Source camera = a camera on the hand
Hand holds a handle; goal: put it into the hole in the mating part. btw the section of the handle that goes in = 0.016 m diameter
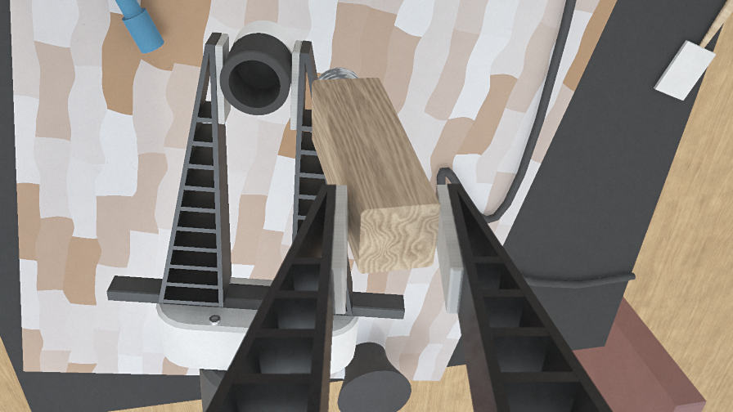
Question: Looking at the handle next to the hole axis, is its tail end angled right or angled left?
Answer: right
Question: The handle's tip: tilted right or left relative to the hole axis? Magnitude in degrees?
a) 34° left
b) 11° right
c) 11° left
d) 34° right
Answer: c
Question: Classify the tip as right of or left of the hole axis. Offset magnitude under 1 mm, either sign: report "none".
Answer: right
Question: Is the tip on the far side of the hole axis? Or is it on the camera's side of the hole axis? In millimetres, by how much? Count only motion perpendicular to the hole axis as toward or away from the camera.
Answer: 6.7 mm to the camera's side
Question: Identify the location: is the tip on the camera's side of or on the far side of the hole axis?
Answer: camera's side
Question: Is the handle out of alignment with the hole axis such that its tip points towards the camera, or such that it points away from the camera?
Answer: away
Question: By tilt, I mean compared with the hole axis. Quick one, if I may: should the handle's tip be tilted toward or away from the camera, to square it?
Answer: Toward
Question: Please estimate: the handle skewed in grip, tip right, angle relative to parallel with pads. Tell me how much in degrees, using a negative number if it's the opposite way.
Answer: -12
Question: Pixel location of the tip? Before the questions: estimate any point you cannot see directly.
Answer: (337, 89)
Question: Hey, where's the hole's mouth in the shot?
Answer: (254, 84)
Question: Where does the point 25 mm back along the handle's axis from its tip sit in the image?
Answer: (352, 125)
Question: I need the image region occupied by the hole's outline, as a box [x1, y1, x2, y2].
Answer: [228, 60, 280, 107]
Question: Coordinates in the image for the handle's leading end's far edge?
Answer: (332, 110)
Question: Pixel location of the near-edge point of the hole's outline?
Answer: (258, 60)
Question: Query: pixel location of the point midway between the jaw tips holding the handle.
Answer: (391, 205)
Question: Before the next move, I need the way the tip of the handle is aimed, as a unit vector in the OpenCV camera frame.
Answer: [-0.21, -0.56, 0.80]
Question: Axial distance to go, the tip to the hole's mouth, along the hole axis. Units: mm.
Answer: 4.1 mm
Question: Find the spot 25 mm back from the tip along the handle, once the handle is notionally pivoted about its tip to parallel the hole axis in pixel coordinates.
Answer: (334, 126)
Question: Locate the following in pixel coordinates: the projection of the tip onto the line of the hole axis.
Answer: (252, 90)
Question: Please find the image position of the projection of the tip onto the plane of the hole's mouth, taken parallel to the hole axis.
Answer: (337, 84)
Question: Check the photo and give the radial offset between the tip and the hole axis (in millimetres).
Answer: 27.0
